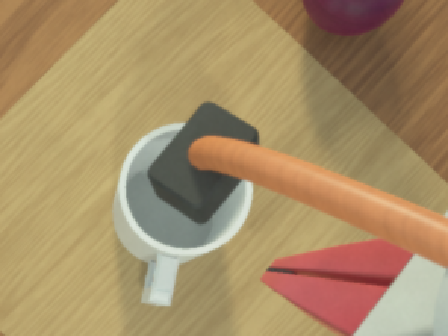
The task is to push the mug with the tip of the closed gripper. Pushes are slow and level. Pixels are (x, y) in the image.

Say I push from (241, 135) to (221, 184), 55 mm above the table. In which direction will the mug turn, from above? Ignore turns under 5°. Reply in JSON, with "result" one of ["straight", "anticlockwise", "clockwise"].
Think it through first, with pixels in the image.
In the image, it goes mostly down.
The center of mass is at (171, 213). Projected to the push's height, it's at (174, 209).
The push's line passes right of the center of mass.
Pushing down, right of the center of mass, turns it clockwise.
Answer: {"result": "clockwise"}
